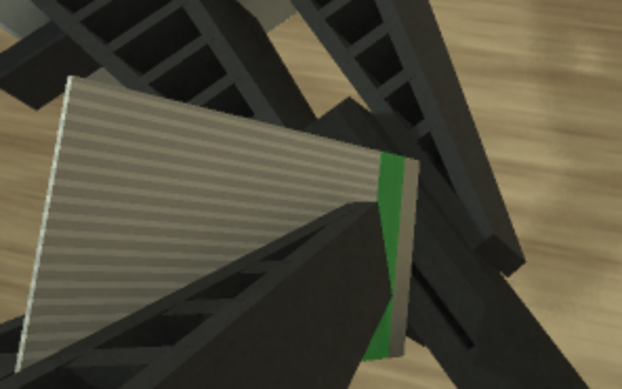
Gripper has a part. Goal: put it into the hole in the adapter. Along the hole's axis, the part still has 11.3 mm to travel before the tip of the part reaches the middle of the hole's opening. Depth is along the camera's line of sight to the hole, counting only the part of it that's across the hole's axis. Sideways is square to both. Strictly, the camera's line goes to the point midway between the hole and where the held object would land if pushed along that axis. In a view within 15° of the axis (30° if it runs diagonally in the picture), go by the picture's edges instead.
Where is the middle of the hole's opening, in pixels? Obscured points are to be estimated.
x=419, y=277
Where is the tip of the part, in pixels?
x=409, y=256
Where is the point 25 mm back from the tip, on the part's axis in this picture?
x=298, y=249
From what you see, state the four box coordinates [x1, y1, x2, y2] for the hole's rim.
[367, 209, 473, 349]
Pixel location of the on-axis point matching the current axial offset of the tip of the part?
x=387, y=263
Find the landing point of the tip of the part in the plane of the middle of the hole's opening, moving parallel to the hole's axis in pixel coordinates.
x=439, y=270
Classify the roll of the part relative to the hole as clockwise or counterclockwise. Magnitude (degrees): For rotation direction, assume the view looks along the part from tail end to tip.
41 degrees clockwise
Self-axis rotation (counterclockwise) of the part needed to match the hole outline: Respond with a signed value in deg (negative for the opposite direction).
41
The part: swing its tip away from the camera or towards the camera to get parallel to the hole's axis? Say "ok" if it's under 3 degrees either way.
ok
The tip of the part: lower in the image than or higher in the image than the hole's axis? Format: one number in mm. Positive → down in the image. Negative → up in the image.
-1.9
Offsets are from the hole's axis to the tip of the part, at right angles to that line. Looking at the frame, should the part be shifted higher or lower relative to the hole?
Lower
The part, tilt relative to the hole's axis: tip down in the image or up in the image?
Up
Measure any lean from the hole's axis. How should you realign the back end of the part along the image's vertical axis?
Tilt it up
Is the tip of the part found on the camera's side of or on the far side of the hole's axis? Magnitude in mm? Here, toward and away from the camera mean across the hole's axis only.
2.1 mm to the camera's side
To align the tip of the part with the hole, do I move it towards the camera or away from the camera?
Away
